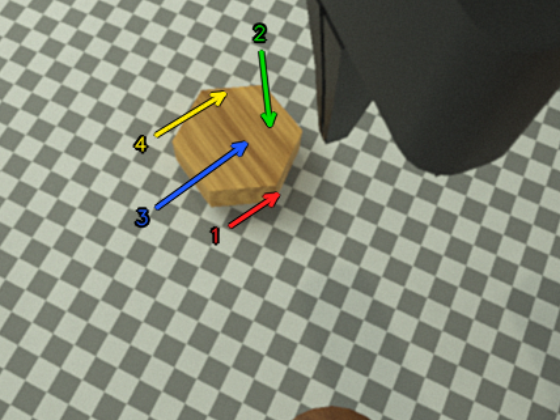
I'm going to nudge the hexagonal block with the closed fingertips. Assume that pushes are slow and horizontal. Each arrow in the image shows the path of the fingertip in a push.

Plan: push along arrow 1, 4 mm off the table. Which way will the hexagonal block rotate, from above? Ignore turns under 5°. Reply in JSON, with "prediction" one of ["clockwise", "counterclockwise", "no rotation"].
{"prediction": "counterclockwise"}
